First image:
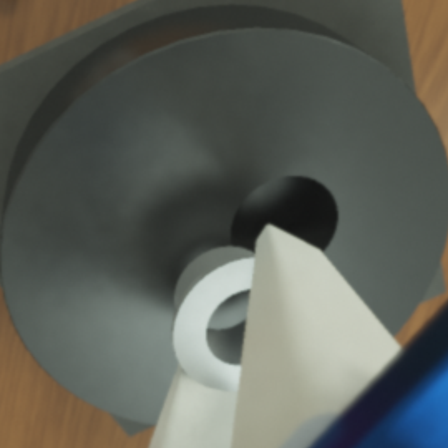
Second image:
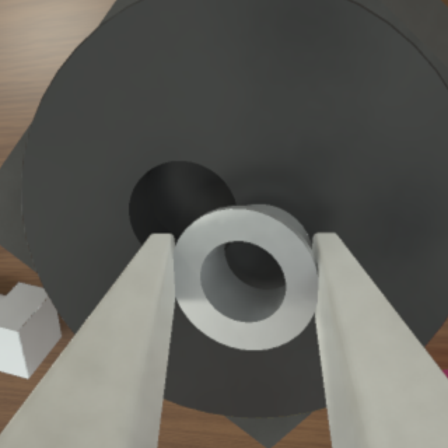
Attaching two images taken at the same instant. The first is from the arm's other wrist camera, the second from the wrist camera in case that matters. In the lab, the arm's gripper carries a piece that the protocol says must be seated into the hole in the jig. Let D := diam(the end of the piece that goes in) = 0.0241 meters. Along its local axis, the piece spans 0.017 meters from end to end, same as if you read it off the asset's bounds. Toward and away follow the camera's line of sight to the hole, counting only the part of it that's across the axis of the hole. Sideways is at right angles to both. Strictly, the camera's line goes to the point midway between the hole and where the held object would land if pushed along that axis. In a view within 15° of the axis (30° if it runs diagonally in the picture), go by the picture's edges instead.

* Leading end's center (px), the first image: [224, 294]
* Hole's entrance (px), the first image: [285, 228]
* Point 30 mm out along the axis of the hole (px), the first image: [332, 304]
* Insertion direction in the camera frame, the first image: [-0.26, -0.61, 0.75]
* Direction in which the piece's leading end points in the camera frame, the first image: [-0.33, -0.46, 0.82]
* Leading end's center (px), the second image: [262, 253]
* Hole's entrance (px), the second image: [183, 215]
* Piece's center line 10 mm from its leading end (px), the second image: [251, 269]
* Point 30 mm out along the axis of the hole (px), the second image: [154, 262]
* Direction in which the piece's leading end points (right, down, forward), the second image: [0.27, -0.39, 0.88]
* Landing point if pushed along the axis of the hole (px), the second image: [263, 247]
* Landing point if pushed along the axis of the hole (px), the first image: [220, 284]
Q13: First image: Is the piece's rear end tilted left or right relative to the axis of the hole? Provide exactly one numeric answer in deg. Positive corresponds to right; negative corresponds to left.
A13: +8
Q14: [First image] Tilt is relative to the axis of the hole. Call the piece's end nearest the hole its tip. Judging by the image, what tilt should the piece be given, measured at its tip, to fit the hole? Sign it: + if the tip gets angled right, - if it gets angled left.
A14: 8°
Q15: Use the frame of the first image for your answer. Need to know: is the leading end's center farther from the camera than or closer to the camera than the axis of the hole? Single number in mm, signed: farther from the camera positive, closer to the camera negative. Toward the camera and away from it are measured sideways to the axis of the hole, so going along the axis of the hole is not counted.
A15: +6.2
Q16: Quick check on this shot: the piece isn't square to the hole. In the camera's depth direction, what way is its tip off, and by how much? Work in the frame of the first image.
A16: Away from the camera, 7°
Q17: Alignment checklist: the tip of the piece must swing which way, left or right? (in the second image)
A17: left
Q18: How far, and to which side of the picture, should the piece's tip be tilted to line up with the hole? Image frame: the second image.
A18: 10° to the left
